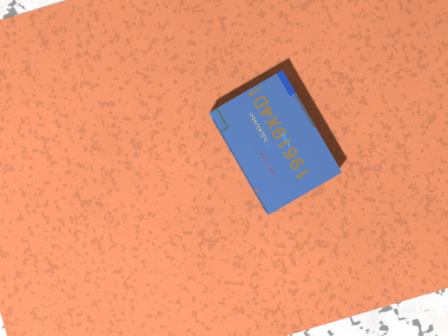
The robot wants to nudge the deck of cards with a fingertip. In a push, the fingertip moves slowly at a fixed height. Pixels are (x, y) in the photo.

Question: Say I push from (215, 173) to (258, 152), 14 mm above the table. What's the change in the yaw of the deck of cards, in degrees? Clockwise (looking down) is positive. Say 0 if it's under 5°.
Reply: 0
